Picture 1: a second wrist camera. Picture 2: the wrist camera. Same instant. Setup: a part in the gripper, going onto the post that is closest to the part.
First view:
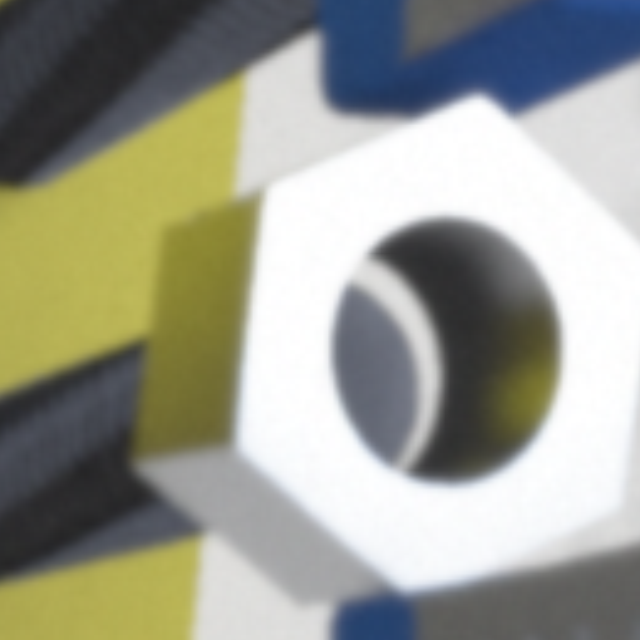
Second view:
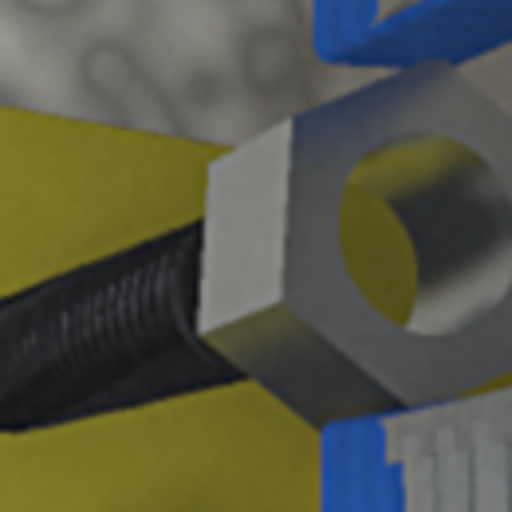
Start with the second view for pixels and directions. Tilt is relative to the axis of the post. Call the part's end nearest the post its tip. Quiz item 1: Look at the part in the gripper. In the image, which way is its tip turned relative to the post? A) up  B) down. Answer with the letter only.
B
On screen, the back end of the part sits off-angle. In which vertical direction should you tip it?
Down
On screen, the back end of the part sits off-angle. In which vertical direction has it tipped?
Up
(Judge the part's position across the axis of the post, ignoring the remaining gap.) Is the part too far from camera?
Yes
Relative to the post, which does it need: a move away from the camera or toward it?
toward
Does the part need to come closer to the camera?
Yes.
